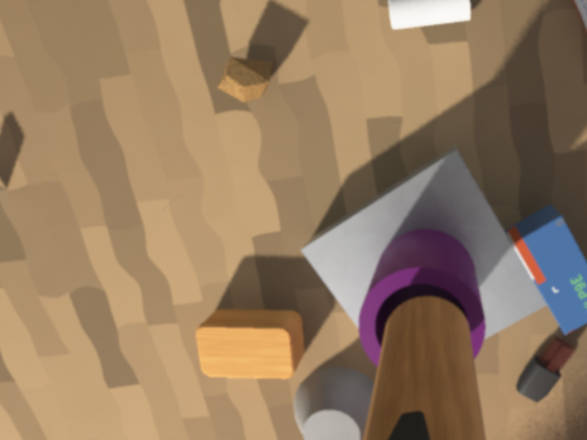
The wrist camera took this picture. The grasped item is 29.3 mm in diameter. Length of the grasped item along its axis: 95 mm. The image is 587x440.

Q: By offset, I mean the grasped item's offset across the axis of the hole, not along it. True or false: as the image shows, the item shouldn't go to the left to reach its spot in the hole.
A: False
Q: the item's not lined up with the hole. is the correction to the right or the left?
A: to the left
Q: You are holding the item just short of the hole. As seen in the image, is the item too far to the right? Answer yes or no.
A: Yes
